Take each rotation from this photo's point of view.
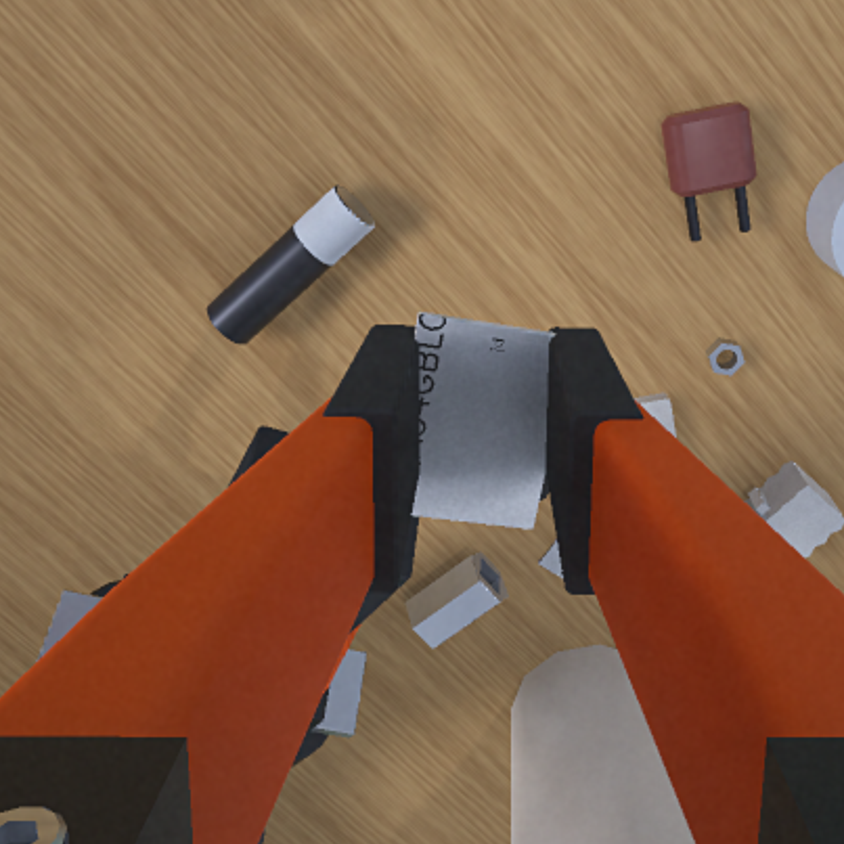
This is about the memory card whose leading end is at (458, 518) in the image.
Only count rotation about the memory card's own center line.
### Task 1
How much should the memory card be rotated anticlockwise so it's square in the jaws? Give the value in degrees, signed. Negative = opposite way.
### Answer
-8
